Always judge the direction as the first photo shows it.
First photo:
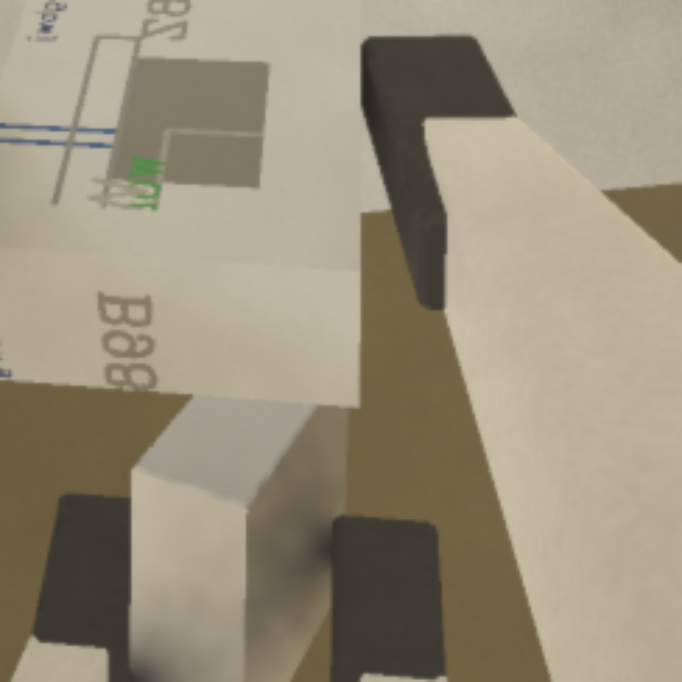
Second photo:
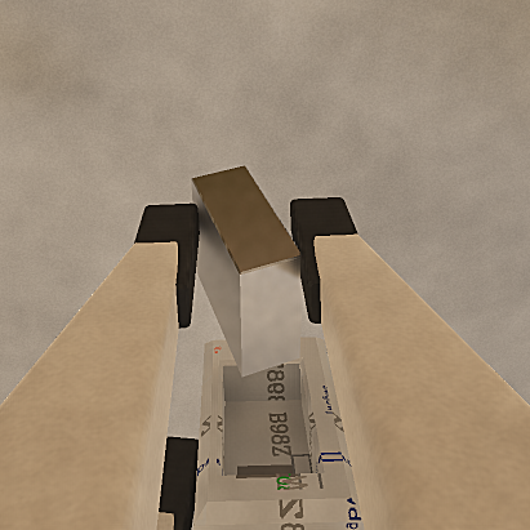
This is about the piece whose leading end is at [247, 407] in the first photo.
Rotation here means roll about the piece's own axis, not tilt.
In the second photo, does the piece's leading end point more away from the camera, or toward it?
Away
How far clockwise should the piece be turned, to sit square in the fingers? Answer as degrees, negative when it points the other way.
-19
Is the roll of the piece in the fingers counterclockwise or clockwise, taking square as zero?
Clockwise
